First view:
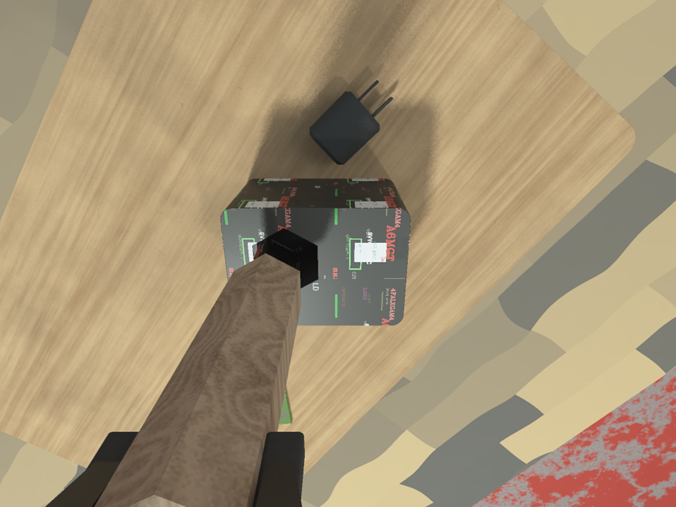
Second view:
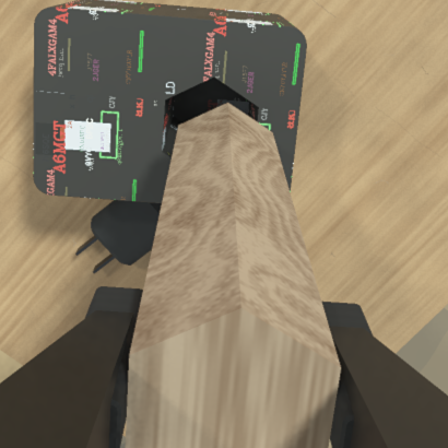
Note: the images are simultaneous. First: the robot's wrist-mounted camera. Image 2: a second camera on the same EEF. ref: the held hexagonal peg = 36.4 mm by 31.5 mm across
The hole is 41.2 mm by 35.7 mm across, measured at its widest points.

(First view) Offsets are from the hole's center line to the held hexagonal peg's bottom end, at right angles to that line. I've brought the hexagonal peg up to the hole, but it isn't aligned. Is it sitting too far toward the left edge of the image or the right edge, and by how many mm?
The left edge, 5.0 mm
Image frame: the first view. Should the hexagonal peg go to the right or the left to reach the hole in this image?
The right
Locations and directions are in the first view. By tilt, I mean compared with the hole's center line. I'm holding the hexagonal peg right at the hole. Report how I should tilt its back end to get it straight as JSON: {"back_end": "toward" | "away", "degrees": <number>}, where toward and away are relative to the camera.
{"back_end": "away", "degrees": 2}
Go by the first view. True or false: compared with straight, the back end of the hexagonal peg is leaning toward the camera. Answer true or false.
true
